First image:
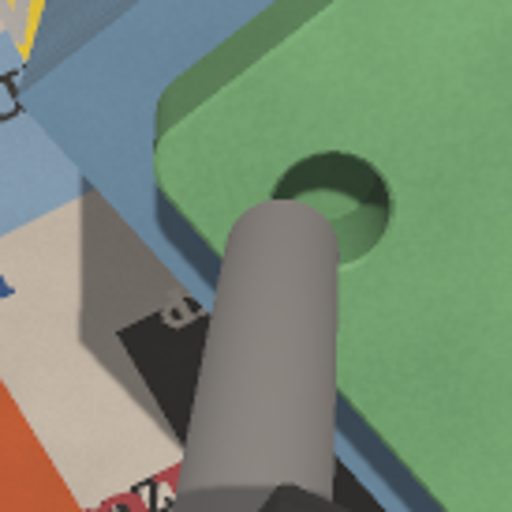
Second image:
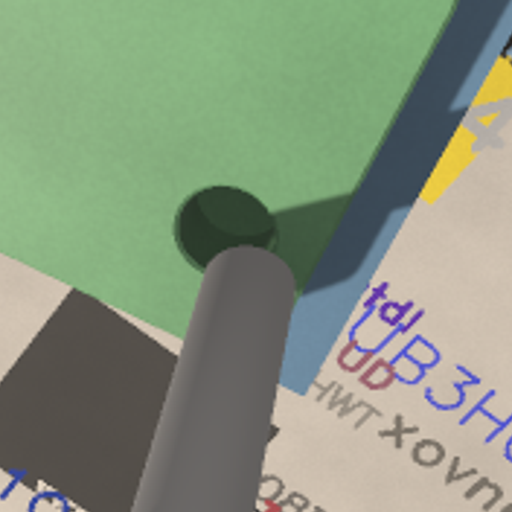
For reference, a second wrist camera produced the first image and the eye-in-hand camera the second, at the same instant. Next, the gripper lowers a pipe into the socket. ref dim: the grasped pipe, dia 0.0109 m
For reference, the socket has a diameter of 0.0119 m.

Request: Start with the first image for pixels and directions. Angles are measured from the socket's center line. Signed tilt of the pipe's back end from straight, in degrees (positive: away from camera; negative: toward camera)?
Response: -2.7°
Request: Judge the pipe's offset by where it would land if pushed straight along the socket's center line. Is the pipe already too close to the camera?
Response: No
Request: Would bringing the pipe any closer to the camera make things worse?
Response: No
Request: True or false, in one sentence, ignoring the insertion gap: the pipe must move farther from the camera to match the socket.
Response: False, it must not move farther from the camera.
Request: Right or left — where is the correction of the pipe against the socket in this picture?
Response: Right
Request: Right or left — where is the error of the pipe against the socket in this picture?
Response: Left
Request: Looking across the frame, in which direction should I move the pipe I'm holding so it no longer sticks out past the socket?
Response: To the right.
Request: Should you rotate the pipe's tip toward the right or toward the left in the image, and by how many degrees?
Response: Toward the left, 5.7°
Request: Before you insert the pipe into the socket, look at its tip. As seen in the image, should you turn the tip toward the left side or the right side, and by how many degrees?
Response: The left side, 5.7 degrees
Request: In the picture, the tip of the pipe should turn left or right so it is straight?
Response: left
